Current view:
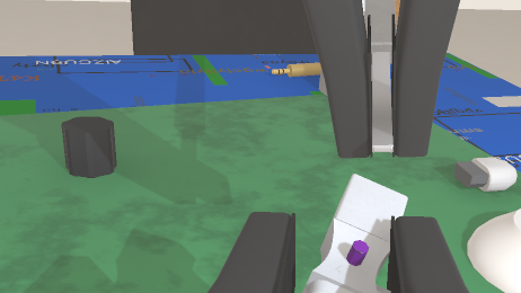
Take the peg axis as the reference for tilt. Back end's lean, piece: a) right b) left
b

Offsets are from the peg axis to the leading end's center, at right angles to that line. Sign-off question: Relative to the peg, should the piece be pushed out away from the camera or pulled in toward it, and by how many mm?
Out away from the camera, 4.8 mm

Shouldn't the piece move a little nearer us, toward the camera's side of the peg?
No

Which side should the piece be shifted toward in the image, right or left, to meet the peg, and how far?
Right, 2.4 mm

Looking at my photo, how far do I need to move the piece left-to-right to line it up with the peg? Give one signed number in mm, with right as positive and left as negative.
+2.4 mm

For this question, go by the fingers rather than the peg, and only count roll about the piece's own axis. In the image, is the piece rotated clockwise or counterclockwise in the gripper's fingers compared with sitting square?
clockwise

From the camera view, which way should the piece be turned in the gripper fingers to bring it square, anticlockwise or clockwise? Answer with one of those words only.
anticlockwise

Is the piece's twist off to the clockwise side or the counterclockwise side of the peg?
clockwise

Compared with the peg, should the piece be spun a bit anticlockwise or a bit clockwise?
anticlockwise

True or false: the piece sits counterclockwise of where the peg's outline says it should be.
False.
